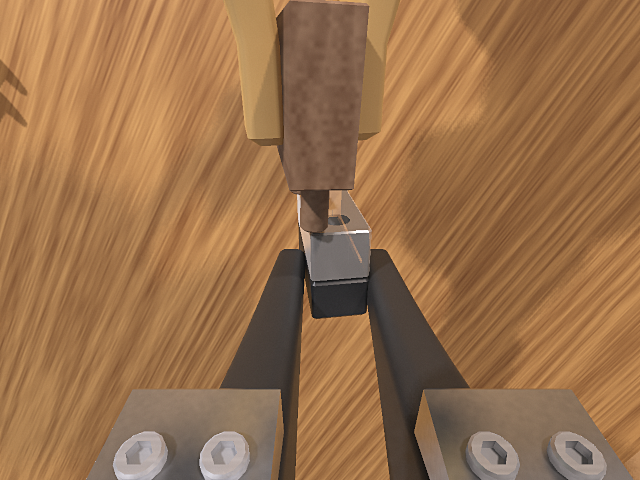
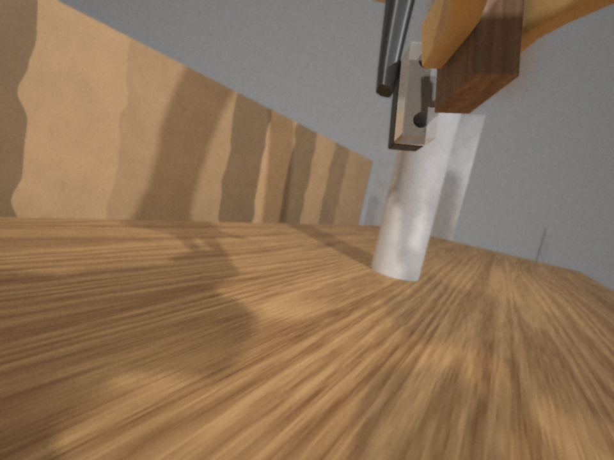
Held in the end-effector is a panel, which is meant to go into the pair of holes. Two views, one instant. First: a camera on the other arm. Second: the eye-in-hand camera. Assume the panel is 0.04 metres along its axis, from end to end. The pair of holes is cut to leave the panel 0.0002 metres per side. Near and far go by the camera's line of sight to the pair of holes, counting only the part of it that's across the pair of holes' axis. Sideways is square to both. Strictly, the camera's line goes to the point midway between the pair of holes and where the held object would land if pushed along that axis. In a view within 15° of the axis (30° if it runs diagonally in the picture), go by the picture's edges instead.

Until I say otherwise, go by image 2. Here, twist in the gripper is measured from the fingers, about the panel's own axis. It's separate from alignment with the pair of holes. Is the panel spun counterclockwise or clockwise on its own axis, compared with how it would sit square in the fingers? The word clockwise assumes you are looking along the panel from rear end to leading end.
Clockwise
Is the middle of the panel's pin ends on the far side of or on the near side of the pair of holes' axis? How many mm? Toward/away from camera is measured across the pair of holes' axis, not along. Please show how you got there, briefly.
Image 2: leading end at (442,74), pair of holes at (423,90)
Image 1: leading end at (306,208), pair of holes at (328,201)
Let g be the gap along the axis, d the offset away from image 2's camera, and s the offset to the right in image 2
s ≈ 1.3 mm
In image 2 it looks 8.3 mm out along the axis: 0.48 g + 0.88 d - 0.01 s = 8.3
In image 1 it looks -1.5 mm out along the axis: 0.93 g - 0.32 d + 0.17 s = -1.5
Solving: g = 1.2 mm, d = 8.8 mm
=> Far side, 8.8 mm
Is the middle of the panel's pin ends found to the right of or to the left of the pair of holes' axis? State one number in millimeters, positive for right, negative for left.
+1.3
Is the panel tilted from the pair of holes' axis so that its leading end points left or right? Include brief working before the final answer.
Leading end at (442,74)
30 mm back along its center line: (481,25)
If it were straight, that would be at (486,26)
The difference has a component of 4.1 px left
At about 3.4 px/mm, that's 4.1 / 3.4 = 1.2 mm
Its rear end leans asin(1.2 / 30) = 2° that way, so its leading end points right
=> Right
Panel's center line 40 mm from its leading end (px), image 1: (311,14)
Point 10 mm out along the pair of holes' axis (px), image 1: (328,163)
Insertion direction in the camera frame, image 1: [0.01, 0.89, 0.45]
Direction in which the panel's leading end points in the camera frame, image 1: [-0.04, 0.89, 0.45]
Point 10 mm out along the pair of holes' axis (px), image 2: (434,78)
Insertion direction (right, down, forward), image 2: [0.00, -0.02, 1.00]
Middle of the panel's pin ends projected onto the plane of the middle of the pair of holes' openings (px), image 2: (441,75)
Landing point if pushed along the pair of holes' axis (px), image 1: (306,212)
